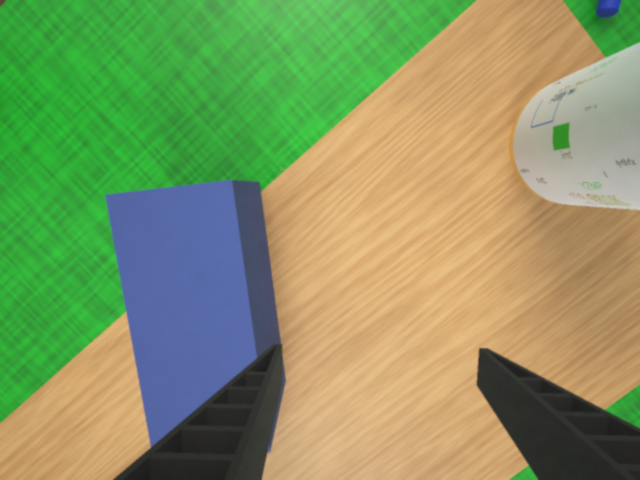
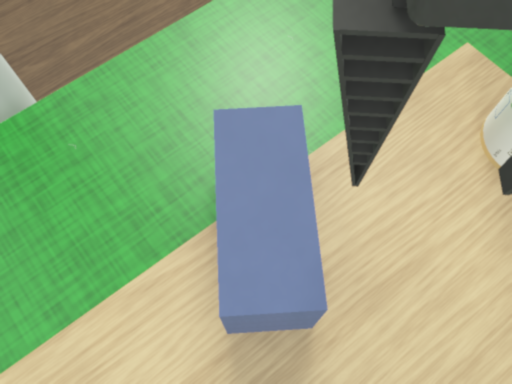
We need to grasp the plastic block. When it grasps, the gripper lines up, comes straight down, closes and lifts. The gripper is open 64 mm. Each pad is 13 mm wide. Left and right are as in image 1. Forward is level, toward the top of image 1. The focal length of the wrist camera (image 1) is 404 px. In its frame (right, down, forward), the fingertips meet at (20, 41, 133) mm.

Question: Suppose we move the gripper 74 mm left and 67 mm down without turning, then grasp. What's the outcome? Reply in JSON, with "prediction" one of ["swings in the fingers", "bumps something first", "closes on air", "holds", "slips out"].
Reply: {"prediction": "holds"}

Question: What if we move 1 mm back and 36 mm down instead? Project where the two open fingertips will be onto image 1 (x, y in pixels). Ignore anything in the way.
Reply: (292, 327) and (445, 330)

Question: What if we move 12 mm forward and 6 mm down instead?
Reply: (284, 320) and (472, 324)

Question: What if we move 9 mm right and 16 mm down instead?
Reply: (312, 344) and (487, 347)

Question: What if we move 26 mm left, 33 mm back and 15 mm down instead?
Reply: (218, 427) and (387, 432)

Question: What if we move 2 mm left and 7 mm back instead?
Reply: (275, 382) and (469, 386)

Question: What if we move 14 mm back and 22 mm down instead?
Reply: (289, 372) and (455, 376)

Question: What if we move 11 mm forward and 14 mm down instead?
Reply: (286, 315) and (465, 319)
